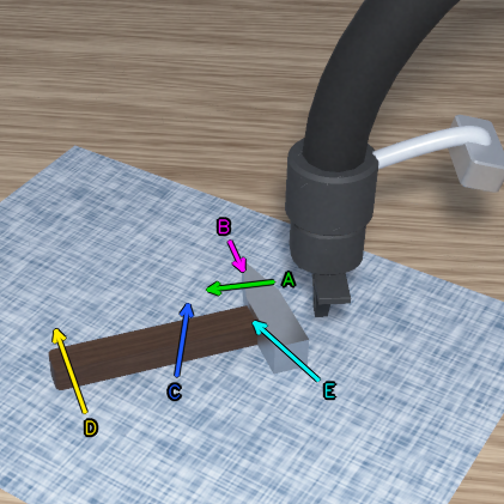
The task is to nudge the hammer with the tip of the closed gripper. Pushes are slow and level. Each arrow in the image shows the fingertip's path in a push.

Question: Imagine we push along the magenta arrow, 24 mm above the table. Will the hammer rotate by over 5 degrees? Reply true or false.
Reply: false
